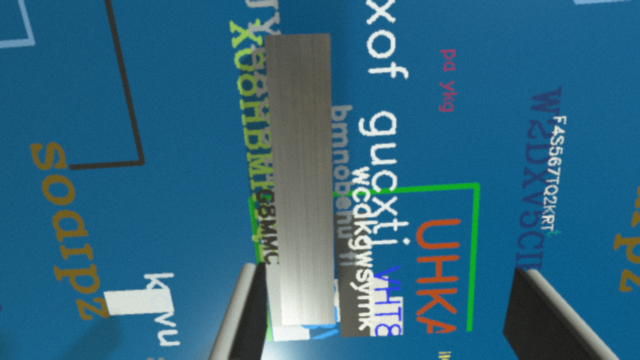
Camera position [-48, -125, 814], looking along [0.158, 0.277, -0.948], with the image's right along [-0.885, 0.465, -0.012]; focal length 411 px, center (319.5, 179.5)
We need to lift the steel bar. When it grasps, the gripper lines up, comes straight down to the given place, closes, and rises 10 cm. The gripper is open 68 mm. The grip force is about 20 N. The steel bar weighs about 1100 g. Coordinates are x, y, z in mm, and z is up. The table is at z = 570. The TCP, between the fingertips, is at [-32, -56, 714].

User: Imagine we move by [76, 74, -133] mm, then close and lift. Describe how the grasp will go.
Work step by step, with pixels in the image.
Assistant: Open fingertips: [250, 309] and [352, 311]
Their height above the table: 11 mm
Way in: clear.
The fingers overlap it by 13 mm from their tips.
Width at the pads: 33 mm
Once gripped, the pads press on it head-on.
Weight: about 1100 g
Center of mass: [304, 189], 84 mm horizontally from the middle of where it's gripped
That's more twist than the pads can resist.
Answer: It swings in the fingers, since they grip too far from its center of mass.

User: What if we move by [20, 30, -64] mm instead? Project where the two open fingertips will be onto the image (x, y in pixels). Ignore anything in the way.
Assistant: [280, 281] and [428, 284]

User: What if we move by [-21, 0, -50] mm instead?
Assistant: [331, 199] and [505, 202]

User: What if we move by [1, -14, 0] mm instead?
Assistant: [238, 255] and [487, 261]
